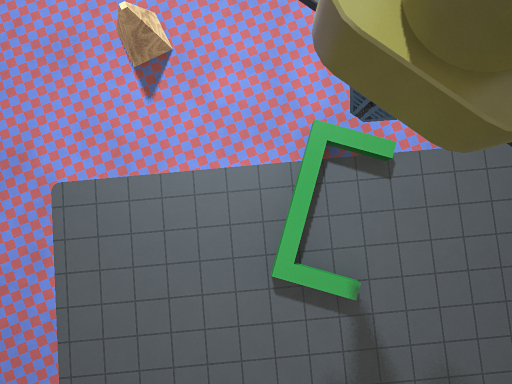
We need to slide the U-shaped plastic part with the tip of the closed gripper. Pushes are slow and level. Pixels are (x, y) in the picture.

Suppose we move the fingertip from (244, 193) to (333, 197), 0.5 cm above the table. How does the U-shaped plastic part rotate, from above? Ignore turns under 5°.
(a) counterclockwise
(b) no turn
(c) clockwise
c
